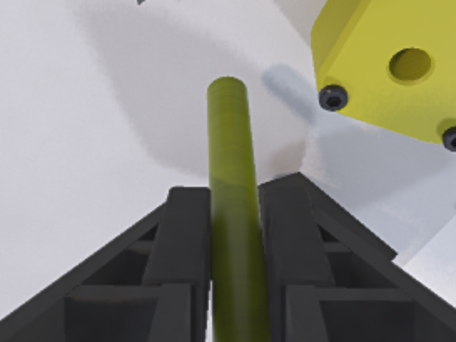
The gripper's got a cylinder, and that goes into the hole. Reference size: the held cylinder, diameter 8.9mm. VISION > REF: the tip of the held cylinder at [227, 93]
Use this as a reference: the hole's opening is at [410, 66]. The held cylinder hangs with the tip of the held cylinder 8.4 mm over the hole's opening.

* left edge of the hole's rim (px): [389, 69]
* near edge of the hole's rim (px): [409, 50]
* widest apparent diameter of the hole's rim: 43 px
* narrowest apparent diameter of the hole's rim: 33 px
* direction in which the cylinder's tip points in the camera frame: [-0.02, -0.45, 0.89]
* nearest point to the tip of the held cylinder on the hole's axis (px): [418, 90]
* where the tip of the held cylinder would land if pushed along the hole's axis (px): [227, 69]
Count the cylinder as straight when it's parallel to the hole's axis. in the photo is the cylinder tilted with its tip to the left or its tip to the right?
left
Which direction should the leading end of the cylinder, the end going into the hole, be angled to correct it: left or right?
right
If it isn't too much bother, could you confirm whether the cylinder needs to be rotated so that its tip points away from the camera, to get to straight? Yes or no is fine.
No
